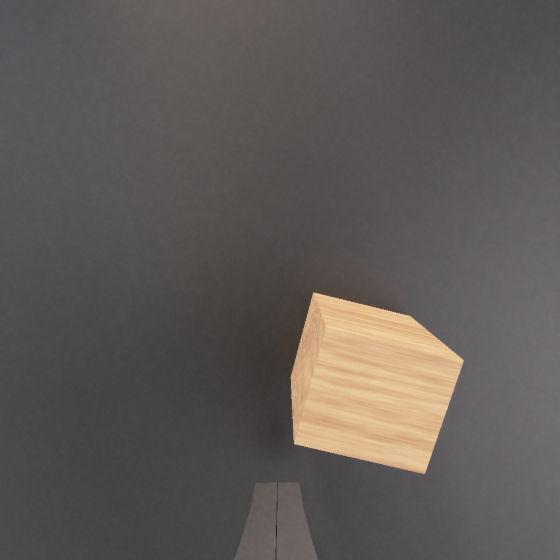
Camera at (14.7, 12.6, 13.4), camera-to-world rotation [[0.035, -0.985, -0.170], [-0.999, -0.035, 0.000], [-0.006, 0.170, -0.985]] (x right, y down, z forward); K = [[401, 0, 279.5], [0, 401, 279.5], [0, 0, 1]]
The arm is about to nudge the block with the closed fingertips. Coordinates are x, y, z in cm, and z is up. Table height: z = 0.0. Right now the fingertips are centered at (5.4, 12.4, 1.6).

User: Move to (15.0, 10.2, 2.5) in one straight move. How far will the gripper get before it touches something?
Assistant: About 2.7 cm
